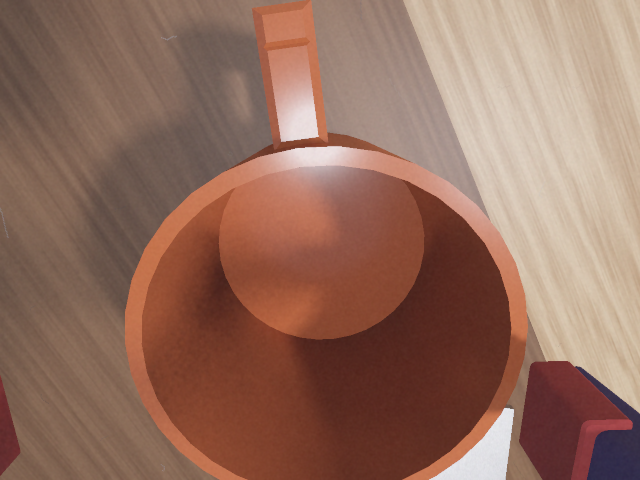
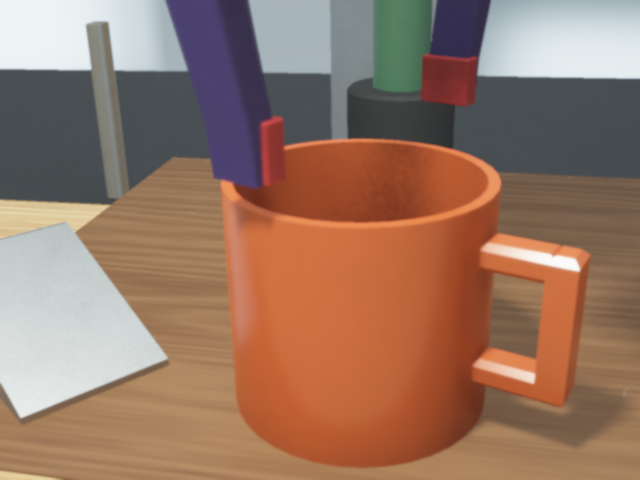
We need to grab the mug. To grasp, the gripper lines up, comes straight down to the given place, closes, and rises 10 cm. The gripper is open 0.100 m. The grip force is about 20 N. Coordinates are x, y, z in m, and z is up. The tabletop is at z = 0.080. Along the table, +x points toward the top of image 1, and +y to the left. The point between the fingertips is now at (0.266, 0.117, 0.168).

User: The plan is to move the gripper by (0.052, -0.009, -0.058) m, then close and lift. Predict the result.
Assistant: It's held firmly, and lifts cleanly.

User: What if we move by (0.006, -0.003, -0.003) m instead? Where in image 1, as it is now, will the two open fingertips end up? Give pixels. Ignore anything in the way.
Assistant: (35, 376) and (536, 367)
